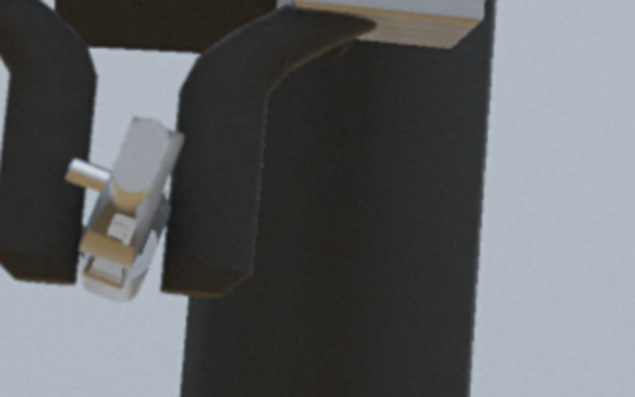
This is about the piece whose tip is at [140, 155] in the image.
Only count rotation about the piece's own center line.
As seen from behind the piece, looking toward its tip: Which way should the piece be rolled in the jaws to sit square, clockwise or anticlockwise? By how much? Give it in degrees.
16° clockwise
